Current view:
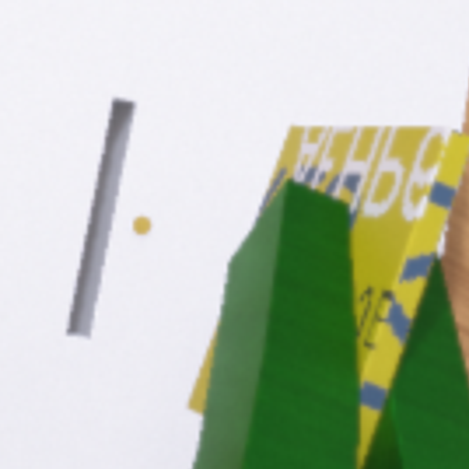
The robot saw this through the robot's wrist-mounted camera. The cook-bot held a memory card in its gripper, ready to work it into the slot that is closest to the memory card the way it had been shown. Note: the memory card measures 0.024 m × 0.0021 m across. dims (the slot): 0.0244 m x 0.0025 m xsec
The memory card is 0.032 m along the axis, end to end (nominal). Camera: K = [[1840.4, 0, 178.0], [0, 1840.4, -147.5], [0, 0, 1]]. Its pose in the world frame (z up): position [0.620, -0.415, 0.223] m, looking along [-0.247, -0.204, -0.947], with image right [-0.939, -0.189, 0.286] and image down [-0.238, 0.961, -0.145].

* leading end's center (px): (249, 268)
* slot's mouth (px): (102, 217)
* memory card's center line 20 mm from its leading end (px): (337, 289)
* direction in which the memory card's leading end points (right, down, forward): [-0.27, 0.14, 0.95]
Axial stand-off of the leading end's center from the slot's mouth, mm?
Hard to tell from nearly end-on: roughly 37 to 58 mm. A side view would settle it.
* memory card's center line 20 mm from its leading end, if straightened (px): (340, 287)
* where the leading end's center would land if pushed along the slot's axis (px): (116, 239)
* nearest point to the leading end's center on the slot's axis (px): (231, 239)
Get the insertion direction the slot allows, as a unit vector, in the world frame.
[0.00, 0.00, -1.00]
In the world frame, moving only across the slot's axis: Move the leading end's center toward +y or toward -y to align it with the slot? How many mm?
1.9 mm -y
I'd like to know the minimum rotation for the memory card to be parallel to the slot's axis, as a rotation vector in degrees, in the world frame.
[1, -1, 0]
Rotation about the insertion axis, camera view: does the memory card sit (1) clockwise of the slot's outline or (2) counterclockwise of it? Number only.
1
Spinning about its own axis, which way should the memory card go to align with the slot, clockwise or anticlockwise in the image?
It should go anticlockwise.
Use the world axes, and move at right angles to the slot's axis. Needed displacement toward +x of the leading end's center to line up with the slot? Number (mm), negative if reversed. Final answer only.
2.0
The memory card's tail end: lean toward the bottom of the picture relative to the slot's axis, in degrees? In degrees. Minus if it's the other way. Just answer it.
0
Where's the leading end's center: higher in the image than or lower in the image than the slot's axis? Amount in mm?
2.3 mm lower
